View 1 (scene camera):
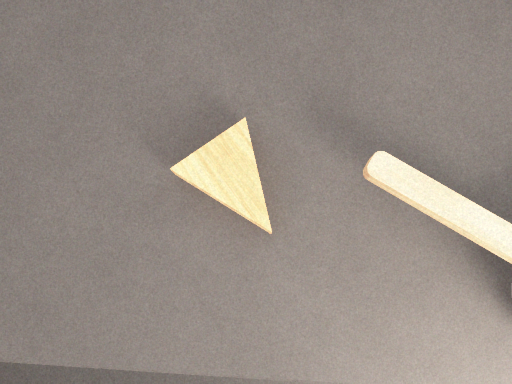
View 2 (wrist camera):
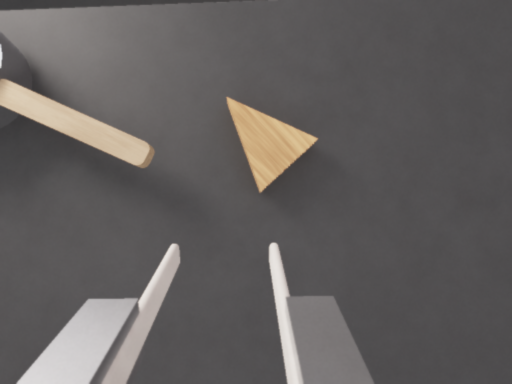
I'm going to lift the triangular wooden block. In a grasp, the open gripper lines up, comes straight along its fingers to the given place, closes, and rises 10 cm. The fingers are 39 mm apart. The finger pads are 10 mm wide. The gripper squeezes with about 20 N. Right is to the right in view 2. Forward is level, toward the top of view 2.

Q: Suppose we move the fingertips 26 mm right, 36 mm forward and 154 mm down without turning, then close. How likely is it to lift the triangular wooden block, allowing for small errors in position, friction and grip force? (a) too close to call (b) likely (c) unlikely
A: c

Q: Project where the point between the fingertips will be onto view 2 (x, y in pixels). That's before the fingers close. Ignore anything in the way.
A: (264, 196)
